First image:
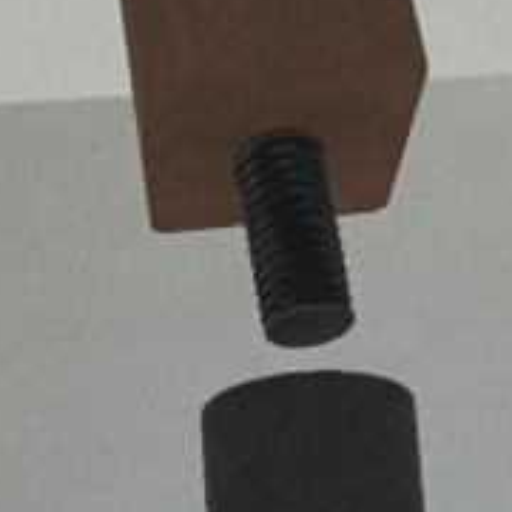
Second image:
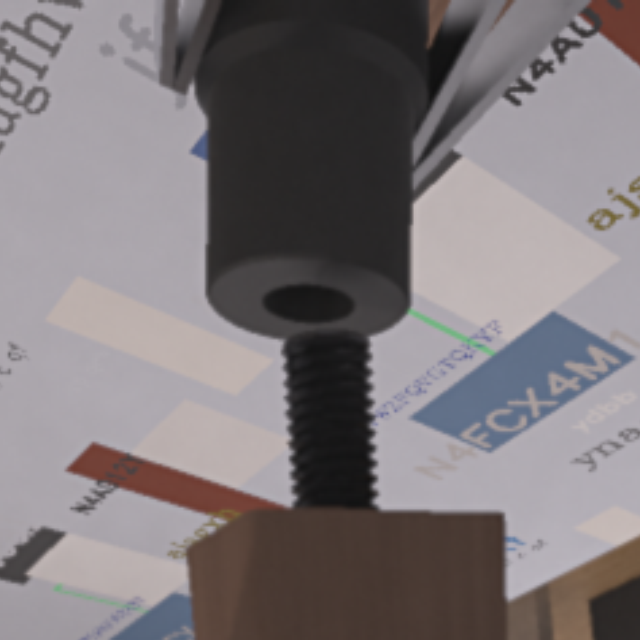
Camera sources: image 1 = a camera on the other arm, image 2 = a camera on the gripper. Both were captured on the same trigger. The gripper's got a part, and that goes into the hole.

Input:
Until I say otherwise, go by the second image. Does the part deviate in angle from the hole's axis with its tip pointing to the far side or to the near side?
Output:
near side
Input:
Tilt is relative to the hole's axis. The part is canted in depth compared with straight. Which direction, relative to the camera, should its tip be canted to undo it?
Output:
Away from the camera
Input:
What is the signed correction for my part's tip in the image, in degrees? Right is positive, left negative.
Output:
4°
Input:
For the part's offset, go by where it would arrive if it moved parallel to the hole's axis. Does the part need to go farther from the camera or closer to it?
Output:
Farther from the camera, by 5.7 mm.
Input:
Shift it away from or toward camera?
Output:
Away
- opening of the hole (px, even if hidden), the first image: x=307, y=407
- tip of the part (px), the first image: x=310, y=329
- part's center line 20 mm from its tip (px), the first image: x=278, y=153
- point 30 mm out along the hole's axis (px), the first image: x=289, y=147
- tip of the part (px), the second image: x=326, y=342
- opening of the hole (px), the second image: x=309, y=304
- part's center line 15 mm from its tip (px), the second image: x=334, y=485
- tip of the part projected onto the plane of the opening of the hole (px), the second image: x=327, y=283
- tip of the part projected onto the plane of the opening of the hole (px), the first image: x=314, y=388
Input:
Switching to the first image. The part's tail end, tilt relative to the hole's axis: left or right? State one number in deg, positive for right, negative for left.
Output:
-6
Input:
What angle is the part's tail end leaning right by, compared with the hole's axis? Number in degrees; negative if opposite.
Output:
-6
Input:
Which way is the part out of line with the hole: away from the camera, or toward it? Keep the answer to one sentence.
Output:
It is out of line toward the camera.
